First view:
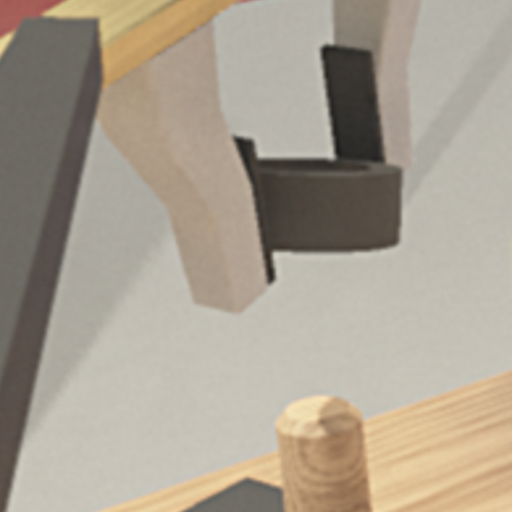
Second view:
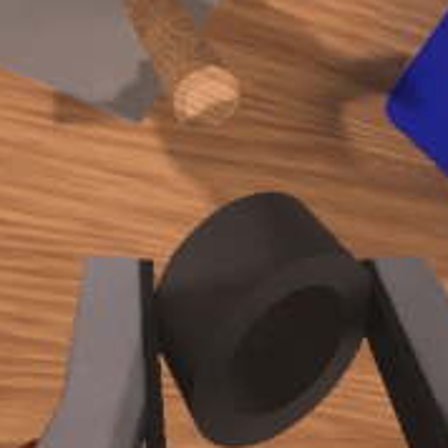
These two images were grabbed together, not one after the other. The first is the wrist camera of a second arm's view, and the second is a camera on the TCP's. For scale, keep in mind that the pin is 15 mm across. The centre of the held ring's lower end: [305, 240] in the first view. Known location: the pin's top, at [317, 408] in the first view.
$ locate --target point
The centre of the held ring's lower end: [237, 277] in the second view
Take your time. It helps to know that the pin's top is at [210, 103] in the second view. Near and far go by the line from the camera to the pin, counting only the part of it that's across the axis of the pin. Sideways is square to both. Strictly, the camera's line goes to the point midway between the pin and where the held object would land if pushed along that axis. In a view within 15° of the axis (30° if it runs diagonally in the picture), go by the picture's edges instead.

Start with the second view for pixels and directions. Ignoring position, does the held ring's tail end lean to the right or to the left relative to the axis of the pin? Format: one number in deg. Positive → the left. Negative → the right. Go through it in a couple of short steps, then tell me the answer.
Leading end at [237, 277]
10 mm back along its center line: [278, 337]
If it were straight, that would be at [266, 340]
The difference has a component of 12.9 px to the right
At about 7.19 px/mm, that's 12.9 / 7.19 = 1.8 mm
Its tail end leans asin(1.8 / 10) = 10° that way, so its leading end points to the left
Answer: -10

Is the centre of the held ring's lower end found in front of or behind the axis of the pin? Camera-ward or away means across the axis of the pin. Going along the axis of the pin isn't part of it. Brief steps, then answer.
The second view: leading end at [237, 277], pin at [210, 103]
The first view: leading end at [305, 240], pin at [317, 408]
Let g be the gap along the axis, d the offset away from the second view's camera, and s the offset to the right in the second view
s ≈ -10.1 mm
In the second view it looks 23.3 mm out along the axis: 0.64 g + 0.77 d + 0.05 s = 23.3
In the first view it looks 27.0 mm out along the axis: 0.93 g - 0.08 d + 0.36 s = 27.0
Solving: g = 33.2 mm, d = 3.3 mm
Answer: Behind

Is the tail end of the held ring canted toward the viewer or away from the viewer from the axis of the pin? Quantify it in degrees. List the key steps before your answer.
If it were straight, the held ring would be seen about 52° from end-on
It's seen about 58° from end-on
Its tail end leans 58 - 52 = 6° away from the viewer, so its leading end points toward the viewer
Answer: Away, 6°
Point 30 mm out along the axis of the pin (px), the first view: [299, 241]
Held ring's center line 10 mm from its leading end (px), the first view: [307, 178]
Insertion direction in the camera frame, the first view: [0.09, 0.97, 0.23]
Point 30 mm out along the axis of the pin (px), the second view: [276, 214]
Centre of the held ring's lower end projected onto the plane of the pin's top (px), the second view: [174, 138]
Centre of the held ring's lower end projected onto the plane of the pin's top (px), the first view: [326, 431]

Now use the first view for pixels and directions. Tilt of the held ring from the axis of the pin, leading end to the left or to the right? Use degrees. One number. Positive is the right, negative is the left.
-8

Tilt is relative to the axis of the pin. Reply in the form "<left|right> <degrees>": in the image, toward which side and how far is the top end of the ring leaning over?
right 8

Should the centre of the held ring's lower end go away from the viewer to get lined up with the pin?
Yes

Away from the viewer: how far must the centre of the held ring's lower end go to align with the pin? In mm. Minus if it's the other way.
10.6

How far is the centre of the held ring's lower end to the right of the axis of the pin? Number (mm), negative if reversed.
1.0
